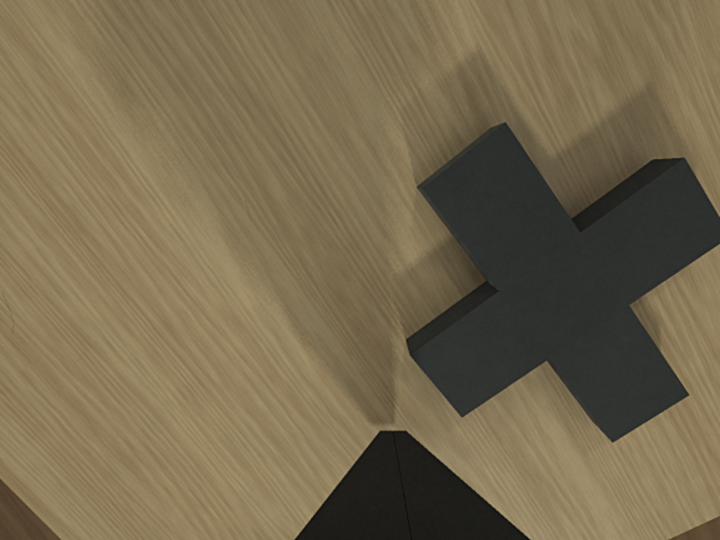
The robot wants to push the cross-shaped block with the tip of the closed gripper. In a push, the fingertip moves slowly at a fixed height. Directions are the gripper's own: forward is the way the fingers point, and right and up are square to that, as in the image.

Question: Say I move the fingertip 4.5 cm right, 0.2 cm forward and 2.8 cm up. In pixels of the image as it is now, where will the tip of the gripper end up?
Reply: (529, 369)

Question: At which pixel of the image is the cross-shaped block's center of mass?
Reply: (554, 292)

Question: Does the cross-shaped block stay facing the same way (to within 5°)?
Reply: No
